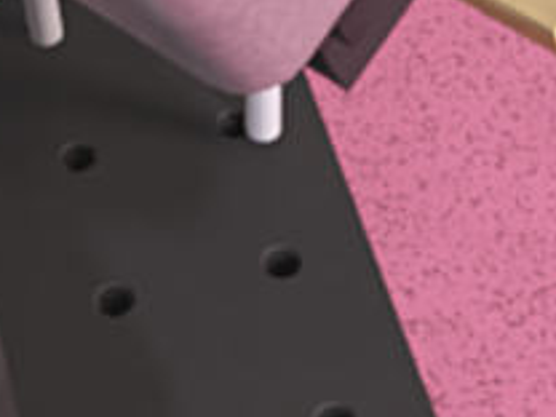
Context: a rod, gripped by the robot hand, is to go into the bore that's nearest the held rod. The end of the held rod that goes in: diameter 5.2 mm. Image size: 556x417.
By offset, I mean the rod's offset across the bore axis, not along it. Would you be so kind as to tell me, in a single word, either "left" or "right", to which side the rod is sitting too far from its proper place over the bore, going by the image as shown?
right

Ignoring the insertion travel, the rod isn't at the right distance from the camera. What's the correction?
Move it farther from the camera.
